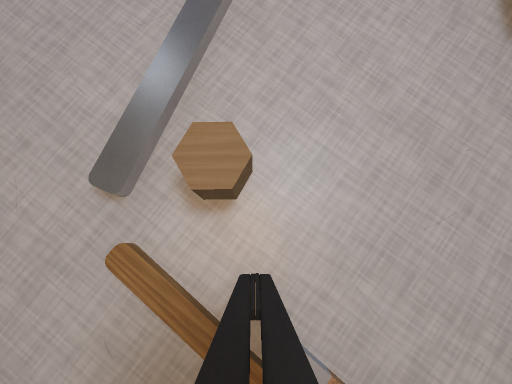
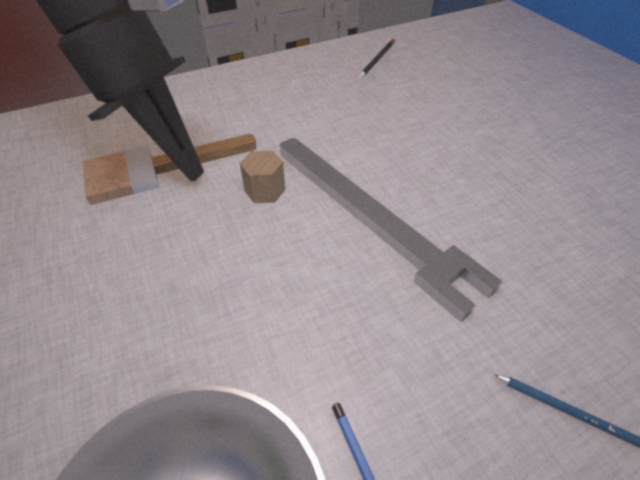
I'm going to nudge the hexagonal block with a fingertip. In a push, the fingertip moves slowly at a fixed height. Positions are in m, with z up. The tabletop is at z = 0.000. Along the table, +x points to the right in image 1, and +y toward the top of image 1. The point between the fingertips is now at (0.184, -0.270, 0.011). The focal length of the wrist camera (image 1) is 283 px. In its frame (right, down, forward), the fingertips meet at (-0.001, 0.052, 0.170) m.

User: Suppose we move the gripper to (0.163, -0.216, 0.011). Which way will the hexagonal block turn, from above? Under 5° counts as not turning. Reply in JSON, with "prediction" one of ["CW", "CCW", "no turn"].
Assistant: {"prediction": "no turn"}
